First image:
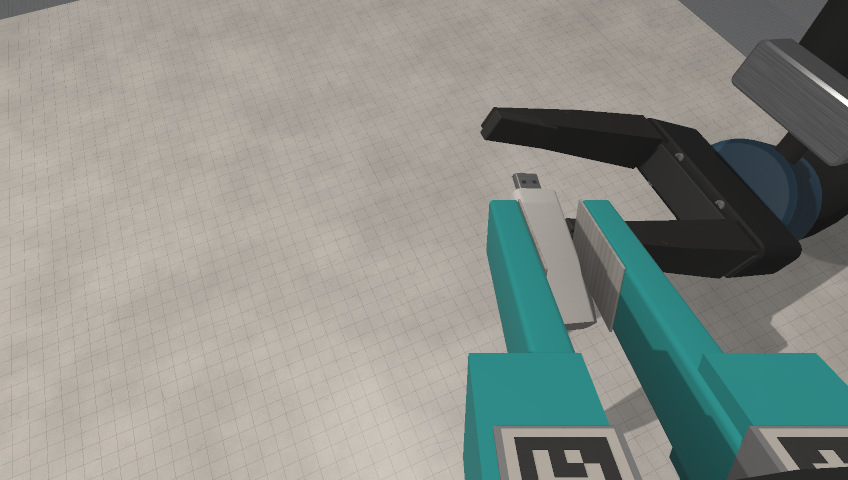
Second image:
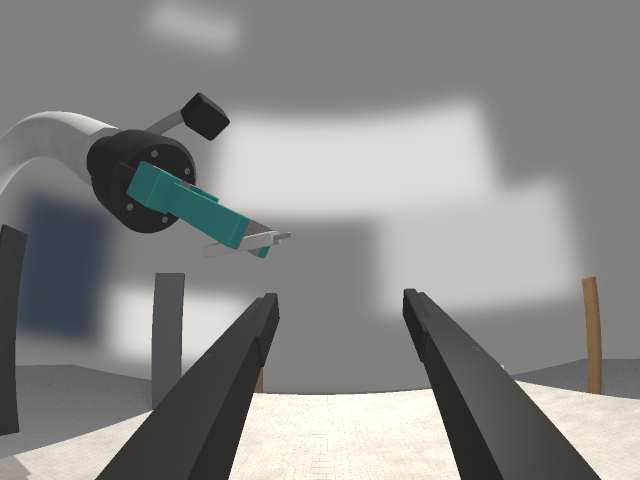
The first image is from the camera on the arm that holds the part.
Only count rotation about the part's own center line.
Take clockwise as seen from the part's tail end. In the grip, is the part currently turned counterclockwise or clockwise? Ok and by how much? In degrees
Clockwise, 19 deg
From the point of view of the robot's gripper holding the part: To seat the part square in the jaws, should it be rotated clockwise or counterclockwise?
Counterclockwise
